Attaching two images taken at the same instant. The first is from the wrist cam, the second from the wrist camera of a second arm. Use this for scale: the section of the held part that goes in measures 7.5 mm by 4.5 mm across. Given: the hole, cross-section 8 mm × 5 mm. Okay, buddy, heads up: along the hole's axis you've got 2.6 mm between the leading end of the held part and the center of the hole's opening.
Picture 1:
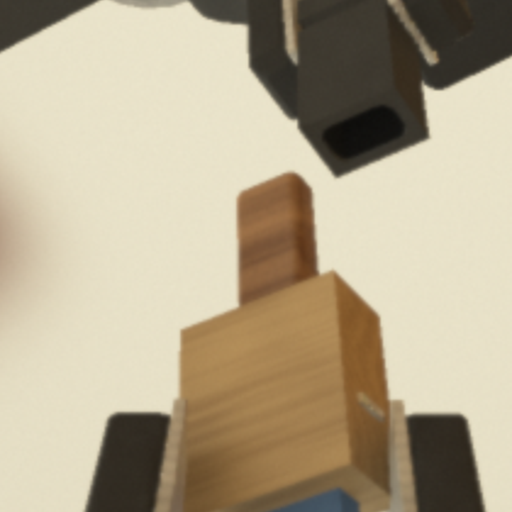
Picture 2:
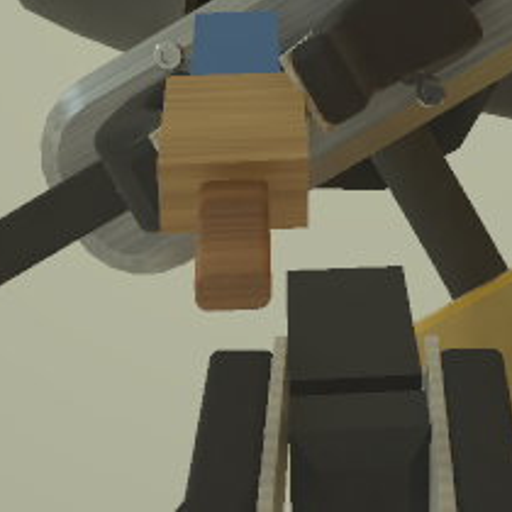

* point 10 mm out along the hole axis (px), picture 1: (369, 206)
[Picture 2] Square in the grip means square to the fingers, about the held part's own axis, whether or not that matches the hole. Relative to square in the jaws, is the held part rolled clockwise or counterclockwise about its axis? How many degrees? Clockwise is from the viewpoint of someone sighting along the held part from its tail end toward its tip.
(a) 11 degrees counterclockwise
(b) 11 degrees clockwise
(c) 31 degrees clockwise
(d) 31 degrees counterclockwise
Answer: d
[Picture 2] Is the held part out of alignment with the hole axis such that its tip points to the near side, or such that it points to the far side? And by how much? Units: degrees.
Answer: 8 degrees to the far side
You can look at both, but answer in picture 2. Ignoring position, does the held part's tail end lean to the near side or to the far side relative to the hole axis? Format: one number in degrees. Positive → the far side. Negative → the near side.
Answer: -8
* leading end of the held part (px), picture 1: (274, 192)
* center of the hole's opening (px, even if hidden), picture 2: (344, 305)
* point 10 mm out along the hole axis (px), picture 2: (339, 248)
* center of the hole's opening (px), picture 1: (364, 133)
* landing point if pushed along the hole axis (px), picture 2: (232, 309)
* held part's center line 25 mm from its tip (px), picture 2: (234, 142)
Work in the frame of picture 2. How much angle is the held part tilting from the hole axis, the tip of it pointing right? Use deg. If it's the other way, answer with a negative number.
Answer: 1
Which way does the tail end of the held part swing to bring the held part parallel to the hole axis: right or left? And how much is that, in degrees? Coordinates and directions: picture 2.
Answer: 1 degree right
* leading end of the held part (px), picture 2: (233, 292)
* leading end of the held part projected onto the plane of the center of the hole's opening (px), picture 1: (274, 174)
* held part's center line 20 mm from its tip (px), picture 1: (283, 372)
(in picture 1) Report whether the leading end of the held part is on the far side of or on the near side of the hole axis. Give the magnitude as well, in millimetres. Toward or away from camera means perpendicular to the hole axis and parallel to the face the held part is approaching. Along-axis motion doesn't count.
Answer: 5.2 mm to the far side
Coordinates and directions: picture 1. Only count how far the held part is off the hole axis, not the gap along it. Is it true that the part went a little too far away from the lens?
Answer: Yes
